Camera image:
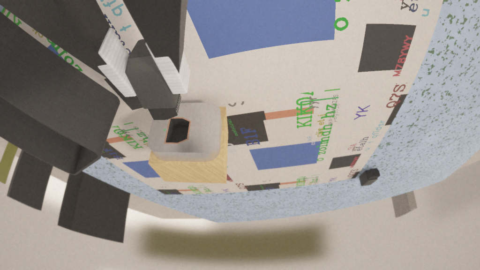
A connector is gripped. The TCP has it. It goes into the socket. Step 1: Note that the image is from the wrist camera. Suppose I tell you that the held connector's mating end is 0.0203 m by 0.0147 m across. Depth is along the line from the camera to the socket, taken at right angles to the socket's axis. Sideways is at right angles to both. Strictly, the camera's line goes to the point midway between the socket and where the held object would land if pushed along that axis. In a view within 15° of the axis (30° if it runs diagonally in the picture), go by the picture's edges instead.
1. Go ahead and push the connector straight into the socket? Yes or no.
Yes. It's lined up and straight, so guide it straight in.
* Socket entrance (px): (178,130)
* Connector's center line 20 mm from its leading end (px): (159,84)
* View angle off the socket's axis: 37°
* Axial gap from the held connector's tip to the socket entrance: 2.63 cm
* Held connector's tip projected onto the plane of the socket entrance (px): (178,130)
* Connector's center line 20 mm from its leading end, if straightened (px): (159,84)
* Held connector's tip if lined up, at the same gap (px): (168,106)
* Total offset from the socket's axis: 0.02 cm
